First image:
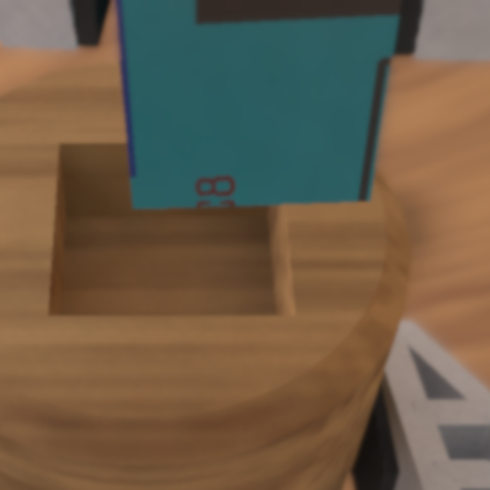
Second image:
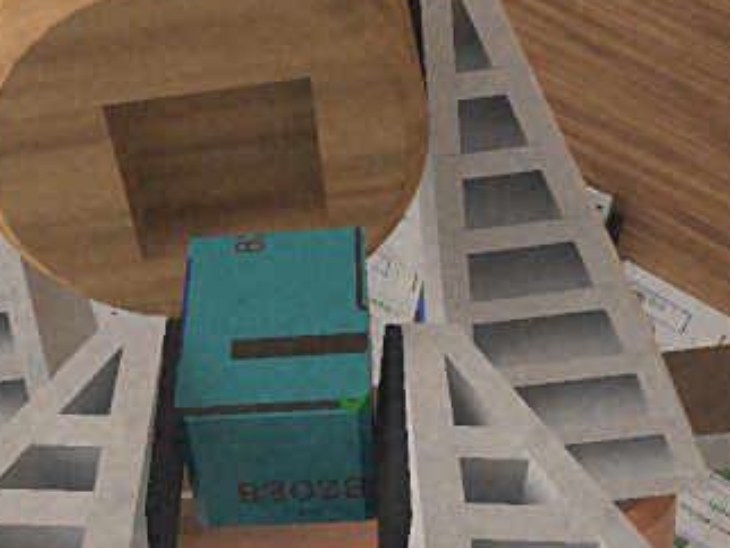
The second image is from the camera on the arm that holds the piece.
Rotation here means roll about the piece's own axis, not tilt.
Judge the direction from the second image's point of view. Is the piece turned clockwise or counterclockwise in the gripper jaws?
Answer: Counterclockwise
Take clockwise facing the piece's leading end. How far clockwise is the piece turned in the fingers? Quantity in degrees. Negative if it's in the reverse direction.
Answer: 6.8
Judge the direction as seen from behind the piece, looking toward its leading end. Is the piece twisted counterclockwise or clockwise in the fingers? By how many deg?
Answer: Counterclockwise, 6.8°
